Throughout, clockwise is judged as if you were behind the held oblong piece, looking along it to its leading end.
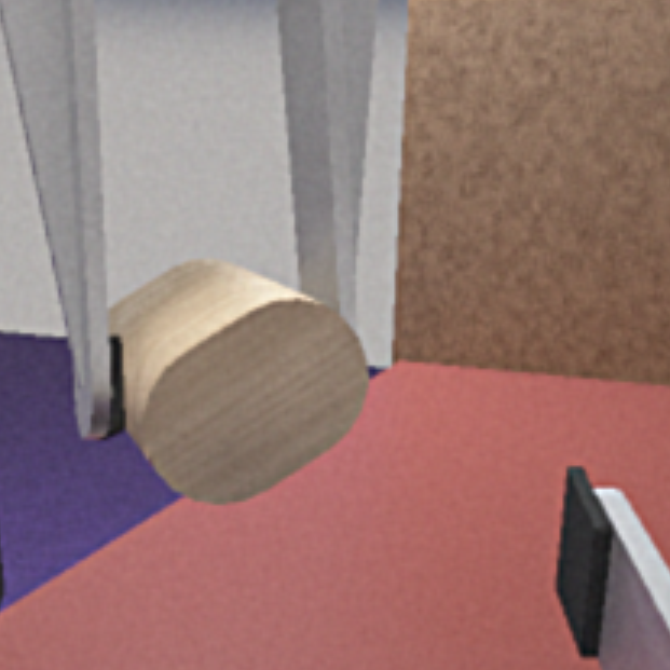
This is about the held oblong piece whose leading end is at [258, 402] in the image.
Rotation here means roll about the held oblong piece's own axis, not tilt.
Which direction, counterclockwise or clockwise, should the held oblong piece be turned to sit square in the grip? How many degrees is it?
Counterclockwise, 32°
